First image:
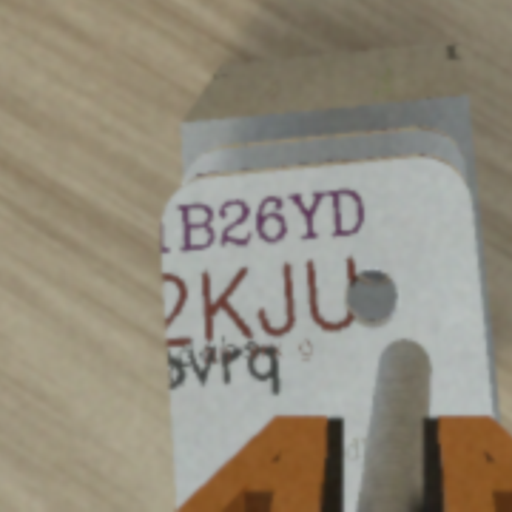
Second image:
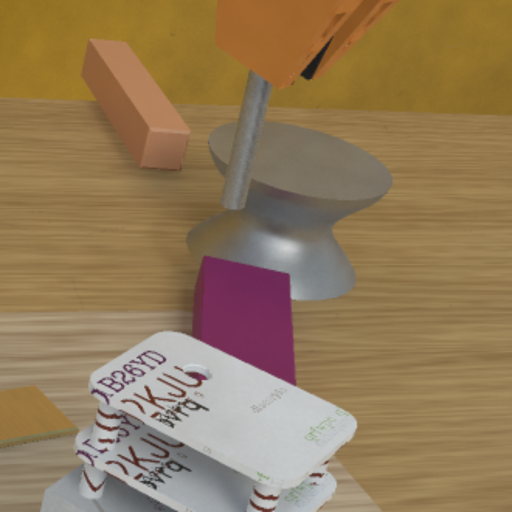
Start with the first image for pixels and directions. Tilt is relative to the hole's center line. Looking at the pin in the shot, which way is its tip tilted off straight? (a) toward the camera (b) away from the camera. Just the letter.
b
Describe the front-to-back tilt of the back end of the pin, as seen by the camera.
Leaning toward the camera
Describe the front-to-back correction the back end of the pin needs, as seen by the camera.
Leaning away from the camera
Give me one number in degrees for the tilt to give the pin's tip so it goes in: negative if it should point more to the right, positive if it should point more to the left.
+2°
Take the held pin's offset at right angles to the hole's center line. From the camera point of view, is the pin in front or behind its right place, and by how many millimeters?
In front, 4.8 mm
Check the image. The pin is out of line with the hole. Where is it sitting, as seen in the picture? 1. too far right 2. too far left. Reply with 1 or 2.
1
